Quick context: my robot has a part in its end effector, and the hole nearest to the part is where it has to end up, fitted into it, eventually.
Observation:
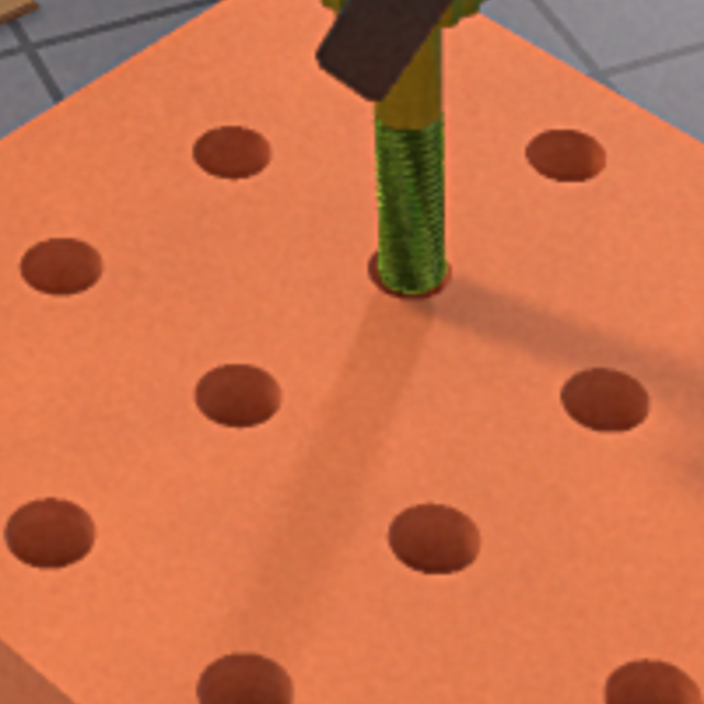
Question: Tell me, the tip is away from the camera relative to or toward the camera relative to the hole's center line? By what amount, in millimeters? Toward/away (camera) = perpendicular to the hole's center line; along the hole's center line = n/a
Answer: 1.8 mm toward

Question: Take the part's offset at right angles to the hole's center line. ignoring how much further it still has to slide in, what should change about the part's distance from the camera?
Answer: make it farther

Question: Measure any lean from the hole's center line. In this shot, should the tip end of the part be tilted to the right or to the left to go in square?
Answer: It should be tilted to the left.

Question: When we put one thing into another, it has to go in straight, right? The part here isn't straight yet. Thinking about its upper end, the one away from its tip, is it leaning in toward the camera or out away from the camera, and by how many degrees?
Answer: Out away from the camera, 2 degrees.

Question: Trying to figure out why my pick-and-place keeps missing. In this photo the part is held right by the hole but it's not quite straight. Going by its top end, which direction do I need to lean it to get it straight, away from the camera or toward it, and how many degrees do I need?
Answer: Toward the camera, 2°
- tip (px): (412, 273)
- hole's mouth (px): (409, 270)
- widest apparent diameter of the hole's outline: 85 px
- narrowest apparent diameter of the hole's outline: 58 px
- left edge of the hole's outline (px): (367, 265)
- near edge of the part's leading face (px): (409, 295)
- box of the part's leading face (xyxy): [379, 252, 445, 295]
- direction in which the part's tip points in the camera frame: [0.11, 0.74, 0.66]
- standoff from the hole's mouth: 1.3 mm
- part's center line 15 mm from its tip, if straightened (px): (426, 147)
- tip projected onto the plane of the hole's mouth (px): (411, 284)
